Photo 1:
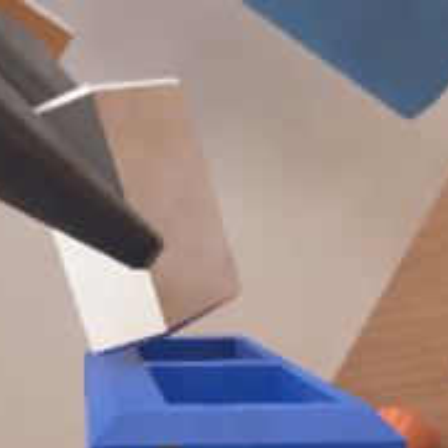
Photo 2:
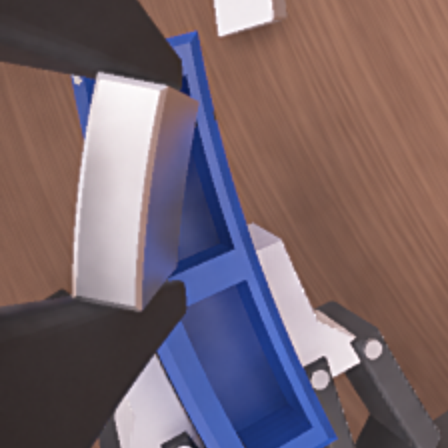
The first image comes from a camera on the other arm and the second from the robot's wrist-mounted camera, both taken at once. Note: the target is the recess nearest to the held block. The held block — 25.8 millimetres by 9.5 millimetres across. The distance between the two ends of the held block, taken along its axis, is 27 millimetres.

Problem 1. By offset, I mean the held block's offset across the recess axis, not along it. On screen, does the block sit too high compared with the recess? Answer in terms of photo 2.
No

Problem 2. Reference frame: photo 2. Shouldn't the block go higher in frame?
Yes

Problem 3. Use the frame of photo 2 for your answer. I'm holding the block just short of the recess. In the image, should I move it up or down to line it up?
up

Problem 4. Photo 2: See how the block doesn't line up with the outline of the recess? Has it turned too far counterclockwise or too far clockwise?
clockwise

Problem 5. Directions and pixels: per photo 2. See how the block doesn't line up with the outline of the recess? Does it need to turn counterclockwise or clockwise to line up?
counterclockwise

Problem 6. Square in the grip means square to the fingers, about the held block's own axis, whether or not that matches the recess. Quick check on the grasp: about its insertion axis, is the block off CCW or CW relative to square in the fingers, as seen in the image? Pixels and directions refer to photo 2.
CW

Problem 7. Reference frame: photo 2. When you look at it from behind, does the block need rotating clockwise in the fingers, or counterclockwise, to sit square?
counterclockwise

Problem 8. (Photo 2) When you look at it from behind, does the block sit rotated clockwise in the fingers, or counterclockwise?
clockwise

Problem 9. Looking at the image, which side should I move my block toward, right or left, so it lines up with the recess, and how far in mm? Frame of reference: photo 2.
Right, 2.3 mm

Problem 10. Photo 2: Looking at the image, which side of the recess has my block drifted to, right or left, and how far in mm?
Left, 2.3 mm

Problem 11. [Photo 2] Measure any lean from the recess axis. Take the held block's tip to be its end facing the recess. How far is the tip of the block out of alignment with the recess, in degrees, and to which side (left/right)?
17 degrees, right

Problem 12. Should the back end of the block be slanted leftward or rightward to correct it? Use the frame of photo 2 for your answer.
It should be slanted rightward.

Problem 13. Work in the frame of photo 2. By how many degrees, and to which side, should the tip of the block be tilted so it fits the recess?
17° to the left

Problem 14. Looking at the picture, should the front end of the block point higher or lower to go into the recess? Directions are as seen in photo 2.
lower

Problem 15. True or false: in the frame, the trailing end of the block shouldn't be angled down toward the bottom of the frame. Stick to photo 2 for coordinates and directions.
True
